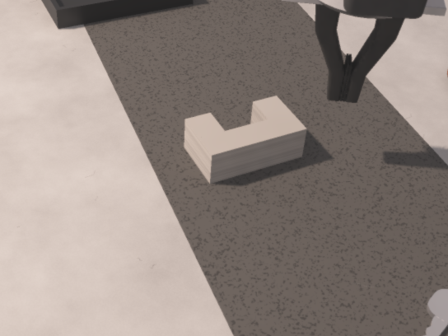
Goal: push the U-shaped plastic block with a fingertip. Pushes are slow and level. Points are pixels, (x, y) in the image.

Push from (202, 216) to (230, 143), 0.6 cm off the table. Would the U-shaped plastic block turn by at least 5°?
Yes

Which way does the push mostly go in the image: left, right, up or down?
up
